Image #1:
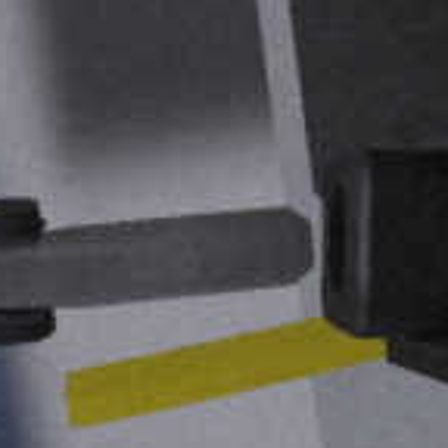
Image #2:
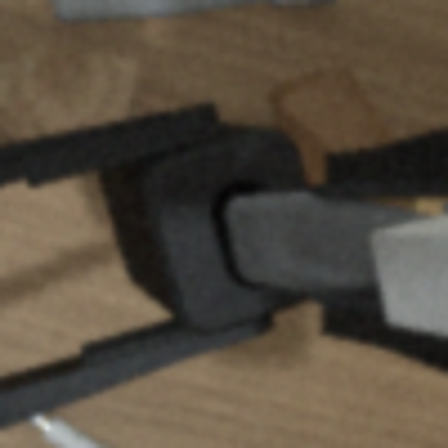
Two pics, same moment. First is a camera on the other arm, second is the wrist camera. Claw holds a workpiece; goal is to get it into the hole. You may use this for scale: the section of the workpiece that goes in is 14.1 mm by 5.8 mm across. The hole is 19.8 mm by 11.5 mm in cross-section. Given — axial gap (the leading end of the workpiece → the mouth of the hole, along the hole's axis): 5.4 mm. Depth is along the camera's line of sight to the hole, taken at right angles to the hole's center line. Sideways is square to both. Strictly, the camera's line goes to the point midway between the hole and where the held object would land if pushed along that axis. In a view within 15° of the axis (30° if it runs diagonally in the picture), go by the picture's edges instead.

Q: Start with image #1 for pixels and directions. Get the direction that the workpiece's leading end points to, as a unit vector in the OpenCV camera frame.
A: [0.97, -0.10, 0.21]

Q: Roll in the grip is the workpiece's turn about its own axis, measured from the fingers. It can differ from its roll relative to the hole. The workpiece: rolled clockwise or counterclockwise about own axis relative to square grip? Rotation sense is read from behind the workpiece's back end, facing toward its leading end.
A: counterclockwise

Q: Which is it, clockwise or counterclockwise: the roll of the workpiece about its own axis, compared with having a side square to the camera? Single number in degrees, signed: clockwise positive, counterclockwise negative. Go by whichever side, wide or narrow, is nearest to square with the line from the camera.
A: 7

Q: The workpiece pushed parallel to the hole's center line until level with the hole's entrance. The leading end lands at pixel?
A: (340, 244)

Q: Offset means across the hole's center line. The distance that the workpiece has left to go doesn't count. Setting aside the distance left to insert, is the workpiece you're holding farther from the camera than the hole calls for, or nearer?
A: Nearer

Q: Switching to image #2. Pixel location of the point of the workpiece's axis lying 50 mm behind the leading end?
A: (351, 244)

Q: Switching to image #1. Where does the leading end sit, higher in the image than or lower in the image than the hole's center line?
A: lower

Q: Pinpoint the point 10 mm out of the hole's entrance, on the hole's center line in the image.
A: (282, 237)

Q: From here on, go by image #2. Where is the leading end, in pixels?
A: (242, 238)

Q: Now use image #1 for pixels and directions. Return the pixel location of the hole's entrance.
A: (337, 238)

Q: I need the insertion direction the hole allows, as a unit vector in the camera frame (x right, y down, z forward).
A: [0.97, 0.02, 0.23]

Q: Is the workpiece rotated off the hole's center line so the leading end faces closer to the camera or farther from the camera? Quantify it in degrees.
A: closer, 1°

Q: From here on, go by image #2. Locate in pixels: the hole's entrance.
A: (248, 234)

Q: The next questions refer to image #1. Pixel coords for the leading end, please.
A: (310, 243)

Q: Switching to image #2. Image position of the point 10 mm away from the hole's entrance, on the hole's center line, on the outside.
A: (266, 242)

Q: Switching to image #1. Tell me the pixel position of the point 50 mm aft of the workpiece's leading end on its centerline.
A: (23, 272)

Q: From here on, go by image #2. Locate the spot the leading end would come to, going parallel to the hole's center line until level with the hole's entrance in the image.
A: (233, 234)
